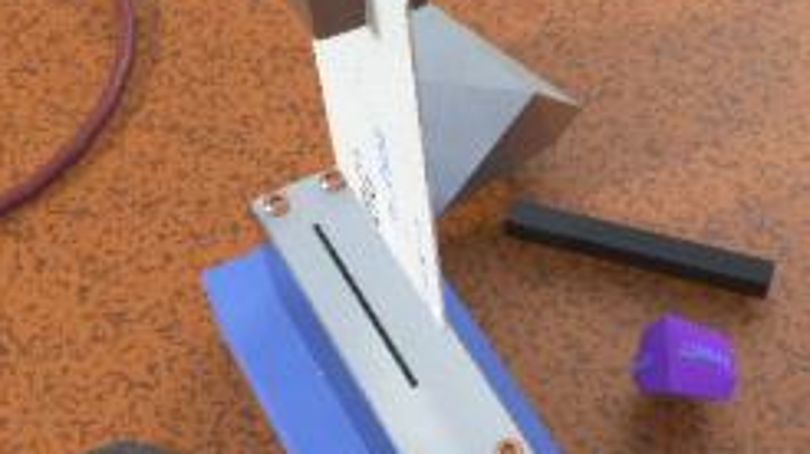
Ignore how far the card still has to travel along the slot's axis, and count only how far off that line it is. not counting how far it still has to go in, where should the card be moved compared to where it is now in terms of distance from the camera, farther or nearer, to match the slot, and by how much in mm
farther, 3 mm

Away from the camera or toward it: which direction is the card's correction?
Away from the camera.

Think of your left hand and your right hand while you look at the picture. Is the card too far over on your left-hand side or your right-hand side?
It's too far over on the right-hand side.

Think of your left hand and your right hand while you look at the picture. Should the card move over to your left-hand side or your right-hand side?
It should move over to the left-hand side.

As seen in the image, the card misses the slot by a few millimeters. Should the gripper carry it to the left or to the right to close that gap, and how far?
To the left, 8 mm
